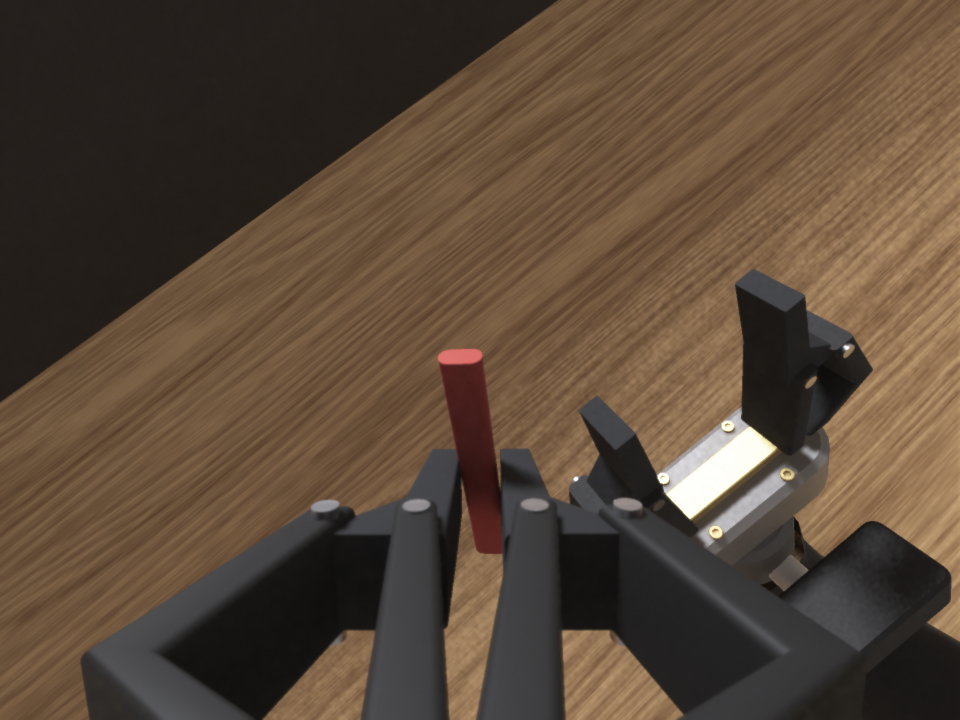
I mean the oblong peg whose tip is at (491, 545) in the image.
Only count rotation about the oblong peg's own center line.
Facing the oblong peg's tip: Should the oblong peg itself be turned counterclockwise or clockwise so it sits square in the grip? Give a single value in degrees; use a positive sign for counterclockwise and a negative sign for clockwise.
-5
